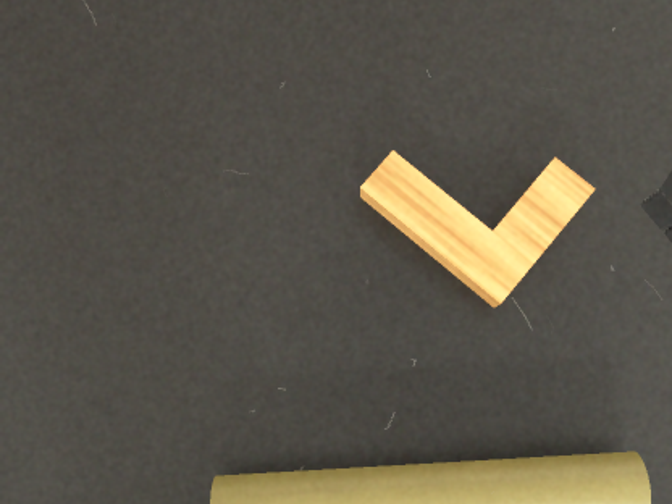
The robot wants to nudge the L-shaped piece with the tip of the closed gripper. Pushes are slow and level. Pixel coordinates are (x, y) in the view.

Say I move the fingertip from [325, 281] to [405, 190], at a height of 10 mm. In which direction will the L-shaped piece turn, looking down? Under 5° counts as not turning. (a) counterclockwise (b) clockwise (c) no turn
b
